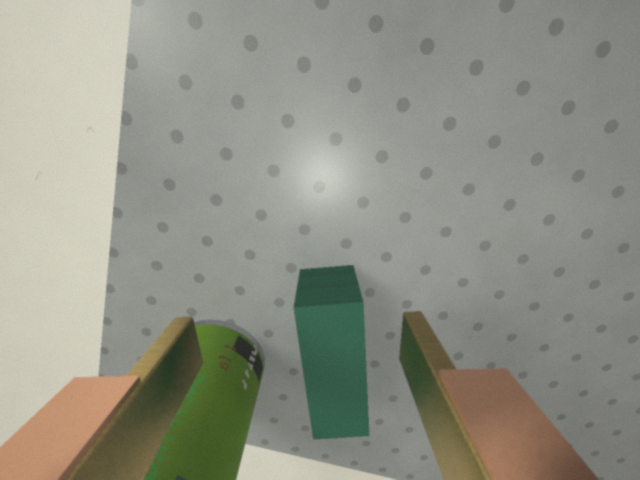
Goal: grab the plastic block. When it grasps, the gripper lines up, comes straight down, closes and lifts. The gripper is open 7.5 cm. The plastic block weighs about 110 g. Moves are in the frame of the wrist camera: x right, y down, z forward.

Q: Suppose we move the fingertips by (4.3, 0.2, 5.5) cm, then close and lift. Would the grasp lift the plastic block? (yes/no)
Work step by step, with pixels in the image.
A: Open fingertips: (316, 306) and (445, 303)
Their height above the table: 1.3 cm
Way in: a finger hits the plastic block at (312, 322).
Answer: no

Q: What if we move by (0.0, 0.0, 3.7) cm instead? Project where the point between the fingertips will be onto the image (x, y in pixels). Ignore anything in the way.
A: (305, 310)

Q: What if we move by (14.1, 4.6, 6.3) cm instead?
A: (536, 373)

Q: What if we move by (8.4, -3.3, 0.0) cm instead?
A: (522, 247)

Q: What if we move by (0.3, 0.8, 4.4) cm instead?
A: (311, 320)
